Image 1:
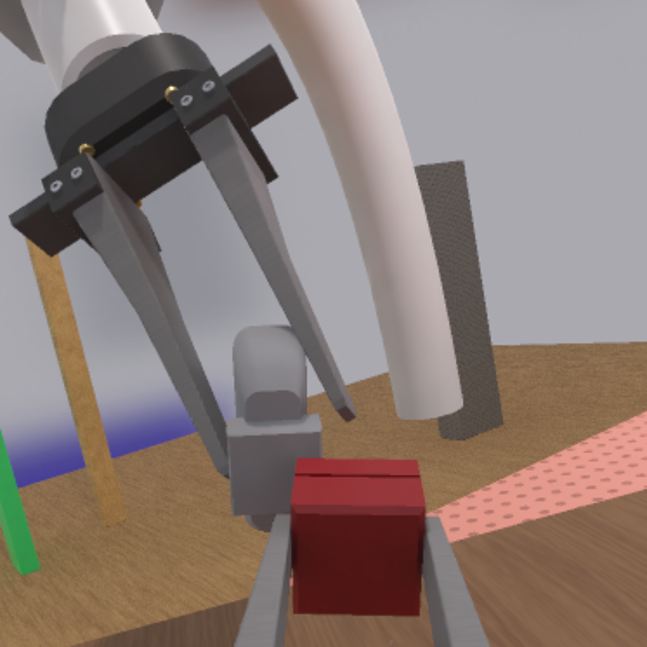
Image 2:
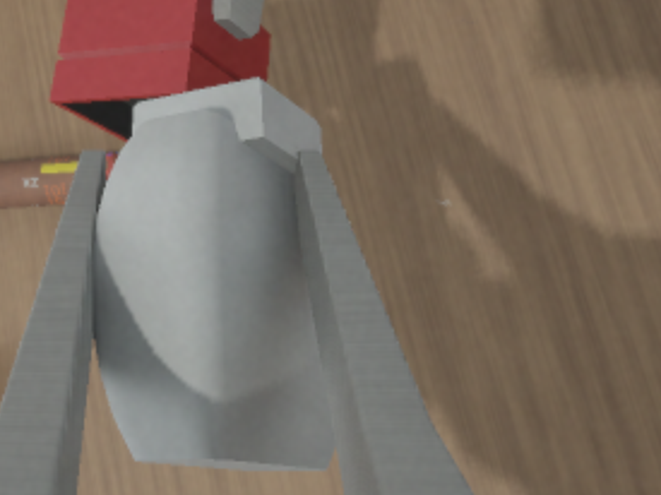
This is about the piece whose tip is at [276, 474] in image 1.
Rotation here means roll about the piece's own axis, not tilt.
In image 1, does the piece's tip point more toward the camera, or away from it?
toward

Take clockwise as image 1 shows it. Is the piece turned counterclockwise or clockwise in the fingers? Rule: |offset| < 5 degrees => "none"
clockwise

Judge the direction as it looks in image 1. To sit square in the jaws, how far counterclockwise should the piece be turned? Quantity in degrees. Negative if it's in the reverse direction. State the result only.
30

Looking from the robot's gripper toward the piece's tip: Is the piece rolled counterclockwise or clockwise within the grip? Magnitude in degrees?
counterclockwise, 30 degrees
